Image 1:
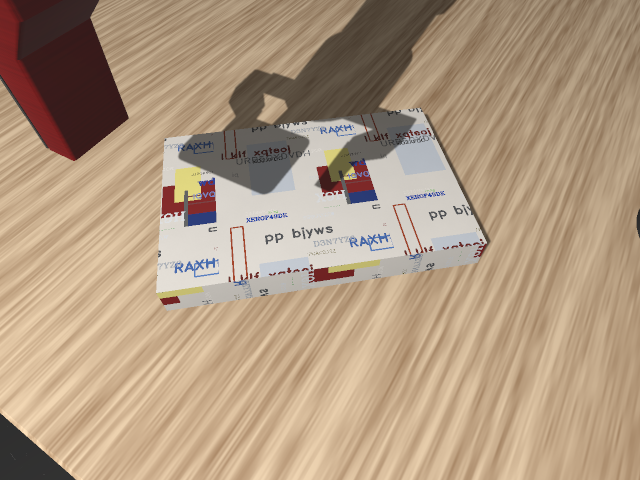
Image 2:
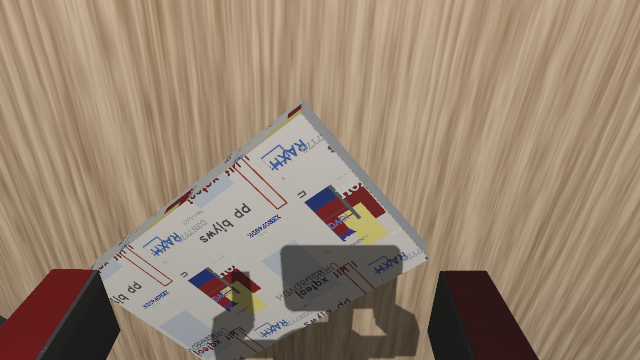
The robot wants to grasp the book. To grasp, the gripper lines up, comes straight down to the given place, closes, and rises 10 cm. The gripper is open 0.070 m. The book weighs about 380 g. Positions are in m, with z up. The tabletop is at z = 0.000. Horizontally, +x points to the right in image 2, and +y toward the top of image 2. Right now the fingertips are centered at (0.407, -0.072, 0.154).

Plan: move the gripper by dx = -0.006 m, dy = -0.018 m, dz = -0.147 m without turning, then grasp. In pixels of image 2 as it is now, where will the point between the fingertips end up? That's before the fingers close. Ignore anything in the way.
(289, 115)

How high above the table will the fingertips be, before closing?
0.006 m

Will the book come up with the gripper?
No.
